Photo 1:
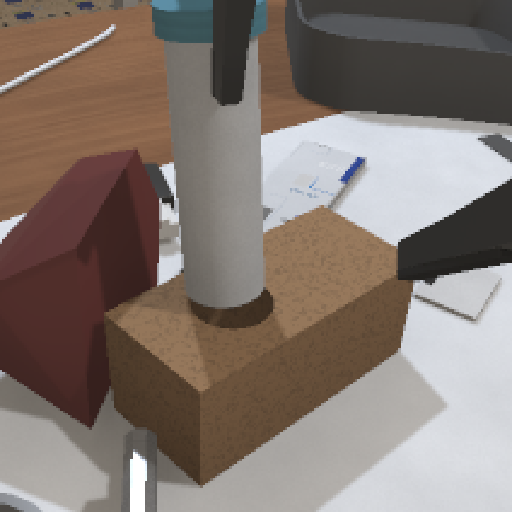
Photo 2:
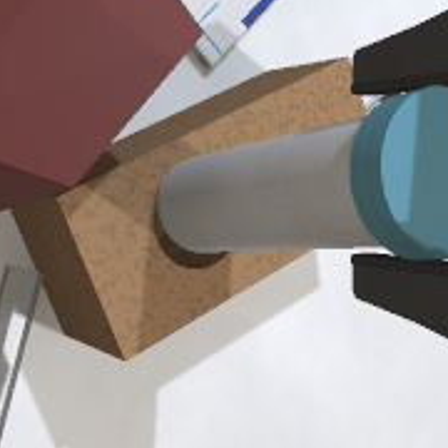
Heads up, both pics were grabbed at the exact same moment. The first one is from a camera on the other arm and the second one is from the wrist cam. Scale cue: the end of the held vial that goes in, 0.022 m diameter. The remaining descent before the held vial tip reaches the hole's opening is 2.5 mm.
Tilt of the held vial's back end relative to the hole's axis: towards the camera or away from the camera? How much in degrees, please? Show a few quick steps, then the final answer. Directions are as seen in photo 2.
If it were straight, the held vial would be seen about 30° from end-on
It's seen about 28° from end-on
Its back end leans 30 - 28 = 2° towards the camera, so its tip points away from the camera
Answer: Towards, 2°
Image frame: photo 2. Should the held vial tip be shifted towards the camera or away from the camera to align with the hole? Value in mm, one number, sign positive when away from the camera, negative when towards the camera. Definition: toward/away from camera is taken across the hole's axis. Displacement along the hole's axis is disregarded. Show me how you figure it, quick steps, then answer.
Photo 2: tip at [199, 204], hole at [197, 219]
Photo 1: tip at [224, 288], hole at [232, 302]
Let g be the gap along the axis, d the offset away from photo 2's camera, and s the offset downward in photo 2
s ≈ -3.4 mm
In photo 2 it looks 0.1 mm out along the axis: 0.5 g + 0.86 d + 0.01 s = 0.1
In photo 1 it looks 3.8 mm out along the axis: 0.78 g + 0.16 d - 0.6 s = 3.8
Solving: g = 2.5 mm, d = -1.3 mm
Answer: 1.3
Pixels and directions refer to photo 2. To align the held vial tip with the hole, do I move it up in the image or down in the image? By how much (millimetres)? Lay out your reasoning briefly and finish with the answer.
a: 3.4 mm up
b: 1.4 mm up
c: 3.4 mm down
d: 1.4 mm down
Tip at [199, 204], hole at [197, 219]
Gap along the axis ≈ 2.5 mm
Pushed straight in, it lands at [193, 204]
Its miss has a component of 14.6 px up in the image
Scale that way ≈ 4.28 px/mm
Offset = 14.6 / 4.28 = 3.4 mm
Answer: c
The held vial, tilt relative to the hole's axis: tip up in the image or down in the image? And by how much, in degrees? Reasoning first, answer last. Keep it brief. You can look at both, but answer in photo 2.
Tip at [199, 204]
50 mm back along its center line: [328, 187]
If it were straight, that would be at [338, 213]
The difference has a component of 24.3 px up in the image
At about 5.52 px/mm, that's 24.3 / 5.52 = 4.4 mm
Its back end leans asin(4.4 / 50) = 5° that way, so its tip points down in the image
Answer: Down, 5°
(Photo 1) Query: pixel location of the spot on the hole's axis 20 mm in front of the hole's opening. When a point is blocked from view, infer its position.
[234, 242]
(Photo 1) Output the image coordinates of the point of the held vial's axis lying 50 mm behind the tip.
[215, 119]
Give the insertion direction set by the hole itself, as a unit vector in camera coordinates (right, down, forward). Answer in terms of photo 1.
[-0.03, 0.69, 0.73]
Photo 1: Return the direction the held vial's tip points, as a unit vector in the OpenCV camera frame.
[0.04, 0.74, 0.67]
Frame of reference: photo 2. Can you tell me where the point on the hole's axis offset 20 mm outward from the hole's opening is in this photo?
[244, 223]
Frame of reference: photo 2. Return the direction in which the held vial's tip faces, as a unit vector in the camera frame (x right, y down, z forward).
[-0.44, 0.09, 0.89]
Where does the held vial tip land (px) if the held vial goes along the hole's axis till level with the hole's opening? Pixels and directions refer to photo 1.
[224, 295]
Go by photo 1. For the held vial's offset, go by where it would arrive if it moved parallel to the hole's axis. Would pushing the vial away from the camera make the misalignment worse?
Yes
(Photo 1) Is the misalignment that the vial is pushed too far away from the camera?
Yes
